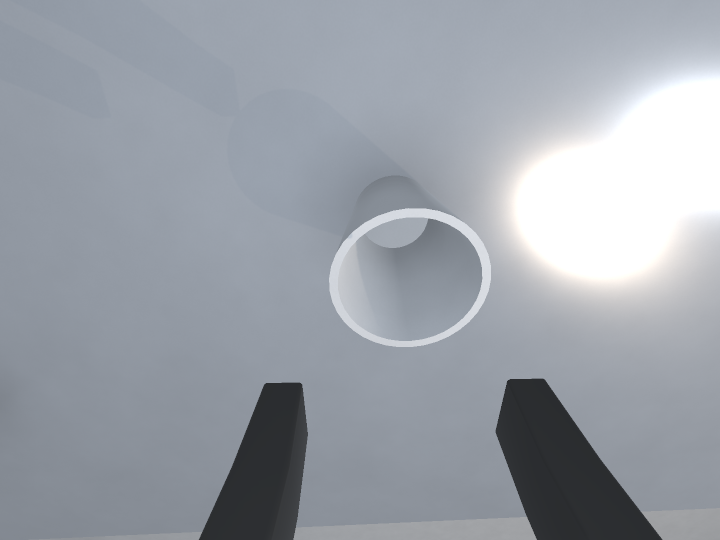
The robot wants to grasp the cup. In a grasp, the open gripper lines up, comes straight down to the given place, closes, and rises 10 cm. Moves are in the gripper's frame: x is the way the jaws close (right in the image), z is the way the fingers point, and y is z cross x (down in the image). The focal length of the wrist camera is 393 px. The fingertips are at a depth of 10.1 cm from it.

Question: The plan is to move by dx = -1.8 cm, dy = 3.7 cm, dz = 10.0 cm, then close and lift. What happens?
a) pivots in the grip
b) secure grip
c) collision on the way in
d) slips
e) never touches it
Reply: c

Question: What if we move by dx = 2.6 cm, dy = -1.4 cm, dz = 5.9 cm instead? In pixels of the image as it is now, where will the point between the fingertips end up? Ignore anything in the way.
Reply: (459, 254)

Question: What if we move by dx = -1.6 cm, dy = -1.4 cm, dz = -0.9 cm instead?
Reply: (337, 397)
